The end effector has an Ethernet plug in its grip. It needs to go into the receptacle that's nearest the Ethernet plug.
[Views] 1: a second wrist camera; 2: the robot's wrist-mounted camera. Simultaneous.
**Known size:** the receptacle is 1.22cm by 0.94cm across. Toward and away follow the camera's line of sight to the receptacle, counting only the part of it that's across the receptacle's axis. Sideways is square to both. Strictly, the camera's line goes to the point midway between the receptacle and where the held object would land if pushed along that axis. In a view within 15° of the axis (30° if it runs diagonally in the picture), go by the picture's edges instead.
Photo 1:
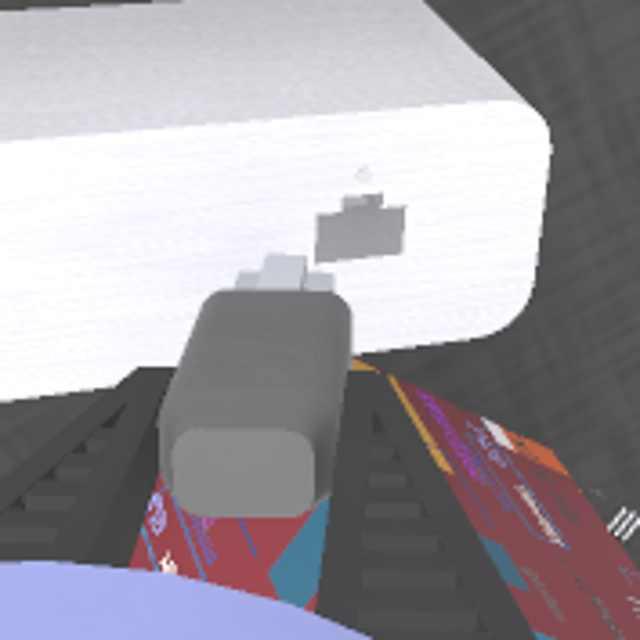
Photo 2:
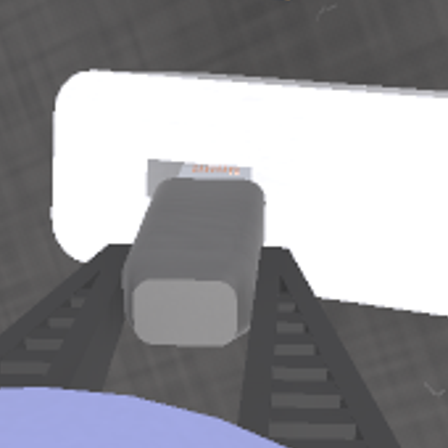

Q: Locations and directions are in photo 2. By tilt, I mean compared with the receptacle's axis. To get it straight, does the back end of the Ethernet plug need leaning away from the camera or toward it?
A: Away from the camera
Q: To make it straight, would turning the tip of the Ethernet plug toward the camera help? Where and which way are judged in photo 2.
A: Yes
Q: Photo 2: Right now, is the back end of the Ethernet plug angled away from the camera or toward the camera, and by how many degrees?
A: Toward the camera, 17.3 degrees
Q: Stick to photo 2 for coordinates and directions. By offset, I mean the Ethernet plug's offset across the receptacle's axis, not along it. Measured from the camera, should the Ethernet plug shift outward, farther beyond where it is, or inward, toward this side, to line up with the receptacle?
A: Outward
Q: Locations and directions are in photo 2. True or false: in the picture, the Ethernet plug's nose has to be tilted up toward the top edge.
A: False
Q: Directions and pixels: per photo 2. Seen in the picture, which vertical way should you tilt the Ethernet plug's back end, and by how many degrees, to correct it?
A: Up, 16.5°
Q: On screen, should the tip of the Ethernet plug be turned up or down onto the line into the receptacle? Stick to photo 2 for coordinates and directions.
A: down
